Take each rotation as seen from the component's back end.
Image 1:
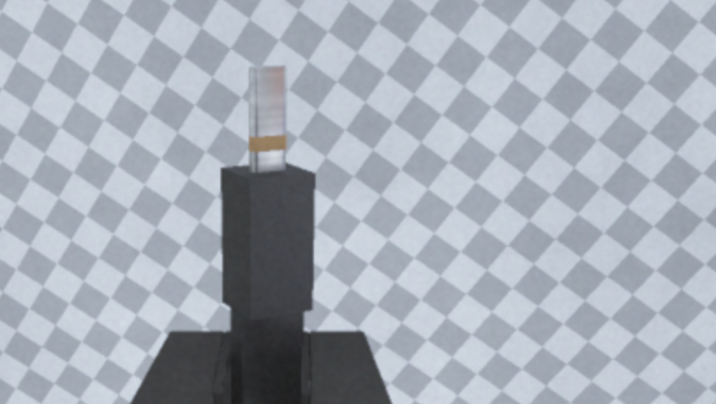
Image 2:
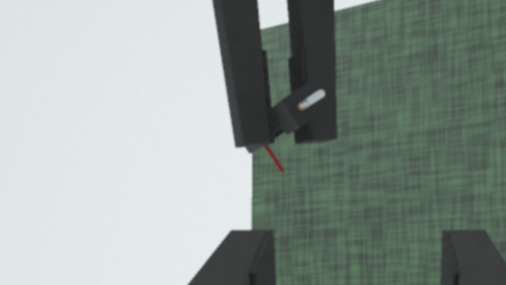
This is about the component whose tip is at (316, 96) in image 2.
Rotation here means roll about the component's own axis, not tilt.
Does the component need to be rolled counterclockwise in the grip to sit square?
Yes
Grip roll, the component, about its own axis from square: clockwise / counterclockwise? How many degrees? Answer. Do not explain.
28.8 deg clockwise
